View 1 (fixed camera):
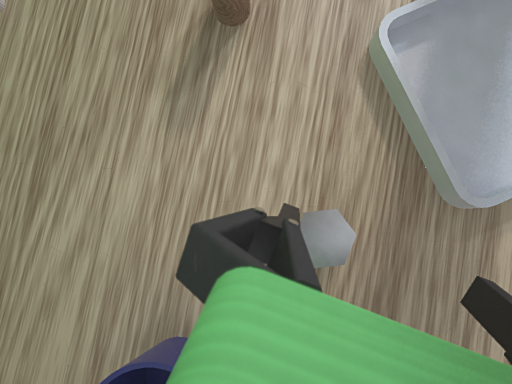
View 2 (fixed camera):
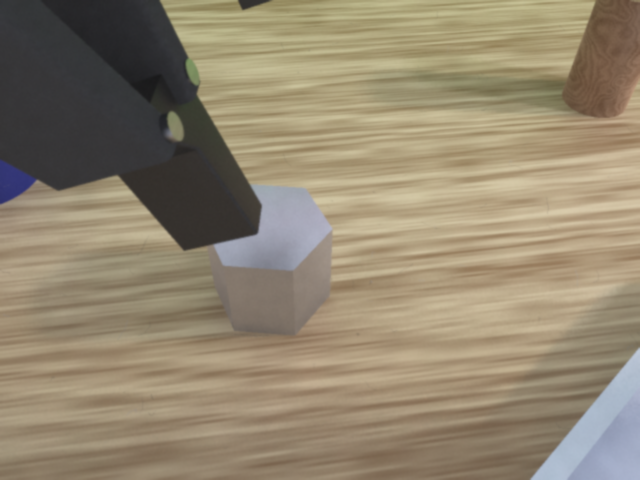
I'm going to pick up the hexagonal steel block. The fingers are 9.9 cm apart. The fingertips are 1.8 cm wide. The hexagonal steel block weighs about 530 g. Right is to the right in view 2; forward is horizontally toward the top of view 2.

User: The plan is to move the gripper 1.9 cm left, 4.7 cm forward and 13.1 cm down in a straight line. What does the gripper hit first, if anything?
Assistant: The table
